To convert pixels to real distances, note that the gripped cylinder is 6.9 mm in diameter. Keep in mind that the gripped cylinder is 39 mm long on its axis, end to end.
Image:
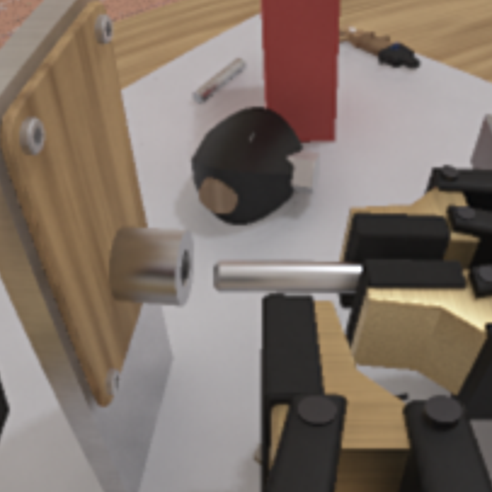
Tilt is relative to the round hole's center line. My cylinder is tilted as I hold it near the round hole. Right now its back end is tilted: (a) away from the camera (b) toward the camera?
a

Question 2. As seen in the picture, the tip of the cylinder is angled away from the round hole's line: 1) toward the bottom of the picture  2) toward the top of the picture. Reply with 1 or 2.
1

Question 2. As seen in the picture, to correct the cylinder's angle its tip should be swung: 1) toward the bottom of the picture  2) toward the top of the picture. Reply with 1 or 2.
2

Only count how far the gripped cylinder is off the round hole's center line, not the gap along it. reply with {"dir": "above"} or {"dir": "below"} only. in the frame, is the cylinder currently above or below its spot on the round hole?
{"dir": "below"}
